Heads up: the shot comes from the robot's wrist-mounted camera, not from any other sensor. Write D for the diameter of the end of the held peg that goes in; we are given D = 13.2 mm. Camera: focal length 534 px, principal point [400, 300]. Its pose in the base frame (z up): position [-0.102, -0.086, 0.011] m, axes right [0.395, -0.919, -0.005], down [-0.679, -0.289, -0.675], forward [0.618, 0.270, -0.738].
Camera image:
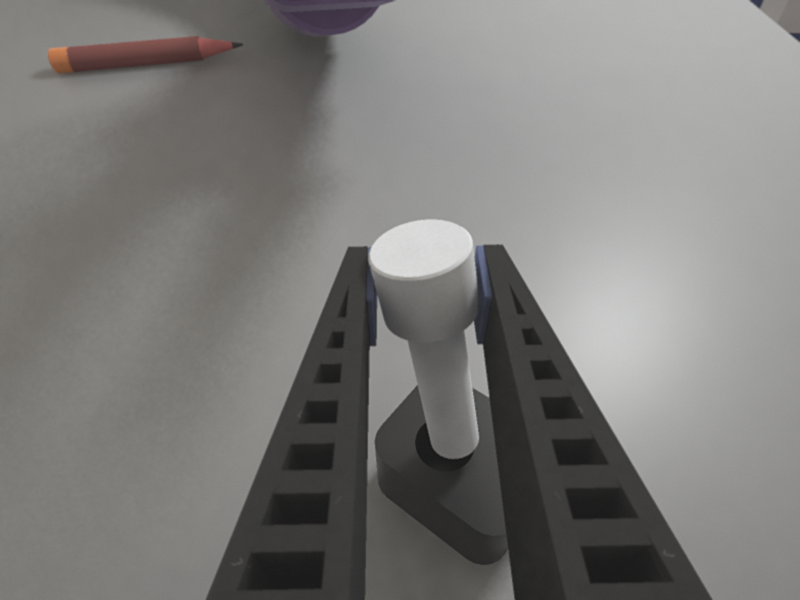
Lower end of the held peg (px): [454, 437]
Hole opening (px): [444, 443]
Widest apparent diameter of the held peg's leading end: 48 px
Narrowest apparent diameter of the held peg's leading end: 40 px
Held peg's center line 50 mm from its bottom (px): [428, 297]
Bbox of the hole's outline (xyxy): [415, 416, 474, 471]
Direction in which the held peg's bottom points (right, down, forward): [0.17, 0.77, 0.62]
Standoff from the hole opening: 5 mm
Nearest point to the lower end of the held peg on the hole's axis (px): [445, 434]
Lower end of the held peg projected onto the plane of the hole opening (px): [453, 446]
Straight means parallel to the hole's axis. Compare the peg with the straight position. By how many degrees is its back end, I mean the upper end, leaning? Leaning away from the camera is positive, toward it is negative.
+7°
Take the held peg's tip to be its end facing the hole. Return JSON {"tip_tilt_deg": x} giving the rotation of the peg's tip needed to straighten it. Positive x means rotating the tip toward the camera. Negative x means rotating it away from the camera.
{"tip_tilt_deg": -7}
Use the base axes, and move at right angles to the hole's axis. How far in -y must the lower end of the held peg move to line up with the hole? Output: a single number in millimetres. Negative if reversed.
-3
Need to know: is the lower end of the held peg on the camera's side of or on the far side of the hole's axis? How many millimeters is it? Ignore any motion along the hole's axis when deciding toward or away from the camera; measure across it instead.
Camera's side, 1 mm
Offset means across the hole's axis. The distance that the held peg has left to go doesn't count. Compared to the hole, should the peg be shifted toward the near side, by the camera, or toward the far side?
Toward the far side, 1 mm.
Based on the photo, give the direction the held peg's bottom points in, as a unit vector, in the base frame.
[-0.07, -0.22, -0.97]
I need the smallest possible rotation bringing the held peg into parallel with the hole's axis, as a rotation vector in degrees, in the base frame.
[12, -4, 0]
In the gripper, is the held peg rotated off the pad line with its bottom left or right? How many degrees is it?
Right, 10°
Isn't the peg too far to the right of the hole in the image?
Yes
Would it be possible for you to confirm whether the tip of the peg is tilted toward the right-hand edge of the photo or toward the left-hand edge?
It is tilted toward the right-hand edge.
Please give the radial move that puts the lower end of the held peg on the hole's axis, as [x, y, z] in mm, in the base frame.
[0.1, 2.6, 0.0]
